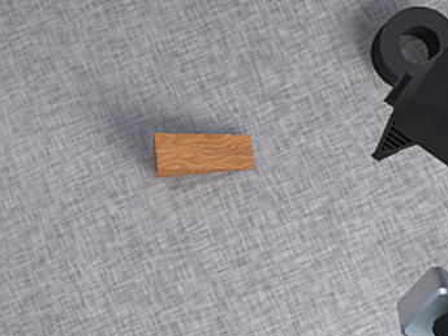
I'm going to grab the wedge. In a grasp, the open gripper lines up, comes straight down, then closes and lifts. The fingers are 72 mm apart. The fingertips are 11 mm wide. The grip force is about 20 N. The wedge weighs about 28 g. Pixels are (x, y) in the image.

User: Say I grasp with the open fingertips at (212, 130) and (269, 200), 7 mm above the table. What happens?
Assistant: It slips out of the fingers as they lift.
